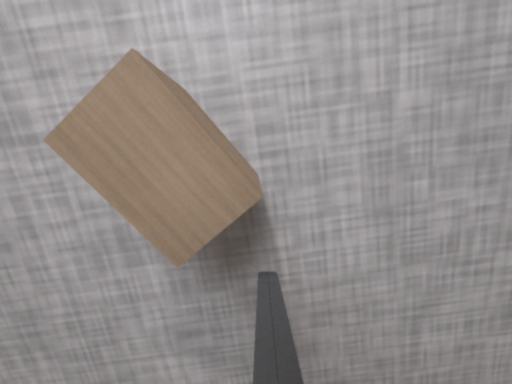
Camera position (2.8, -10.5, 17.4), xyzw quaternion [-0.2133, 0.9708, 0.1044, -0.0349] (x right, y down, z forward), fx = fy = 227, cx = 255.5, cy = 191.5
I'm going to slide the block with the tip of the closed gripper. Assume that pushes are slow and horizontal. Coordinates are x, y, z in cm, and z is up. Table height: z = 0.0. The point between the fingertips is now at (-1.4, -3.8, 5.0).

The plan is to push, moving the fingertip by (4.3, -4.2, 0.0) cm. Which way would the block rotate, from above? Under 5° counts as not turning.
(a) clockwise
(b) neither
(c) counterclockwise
c
